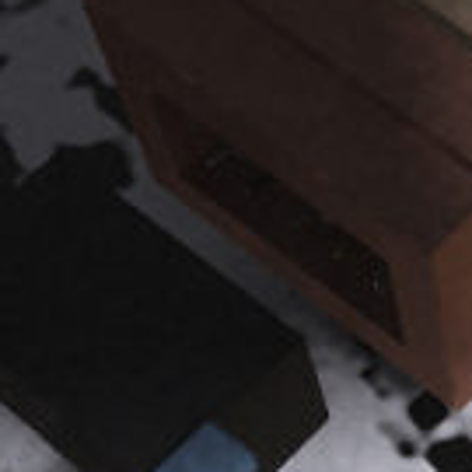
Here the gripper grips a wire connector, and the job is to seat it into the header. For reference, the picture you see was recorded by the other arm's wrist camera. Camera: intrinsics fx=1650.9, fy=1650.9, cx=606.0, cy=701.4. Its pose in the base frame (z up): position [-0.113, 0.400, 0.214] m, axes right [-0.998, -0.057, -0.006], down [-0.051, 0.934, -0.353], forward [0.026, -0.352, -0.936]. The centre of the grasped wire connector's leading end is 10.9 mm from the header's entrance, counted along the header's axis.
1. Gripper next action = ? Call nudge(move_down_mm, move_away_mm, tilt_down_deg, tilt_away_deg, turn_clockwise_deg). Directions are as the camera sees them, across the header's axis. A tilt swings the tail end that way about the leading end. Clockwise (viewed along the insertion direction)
nudge(0.0, 0.0, 0, 0, 0)
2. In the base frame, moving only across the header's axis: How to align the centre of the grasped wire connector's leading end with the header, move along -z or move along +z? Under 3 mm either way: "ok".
ok
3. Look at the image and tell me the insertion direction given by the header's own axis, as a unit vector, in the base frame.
[-0.60, -0.80, 0.00]
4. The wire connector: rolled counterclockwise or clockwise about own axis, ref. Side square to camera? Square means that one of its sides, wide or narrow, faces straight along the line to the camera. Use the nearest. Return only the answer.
Counterclockwise
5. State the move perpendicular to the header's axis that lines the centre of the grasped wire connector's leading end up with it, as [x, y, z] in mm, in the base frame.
[0.0, 0.0, 0.0]
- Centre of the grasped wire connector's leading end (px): x=199, y=285
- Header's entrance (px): x=276, y=215
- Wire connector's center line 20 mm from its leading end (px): x=49, y=421
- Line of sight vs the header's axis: 71°
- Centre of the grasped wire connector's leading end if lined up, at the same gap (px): x=198, y=285
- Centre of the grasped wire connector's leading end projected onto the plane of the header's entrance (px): x=276, y=215
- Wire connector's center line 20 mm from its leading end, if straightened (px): x=49, y=421
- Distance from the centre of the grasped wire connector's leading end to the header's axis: 0 mm
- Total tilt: 0°
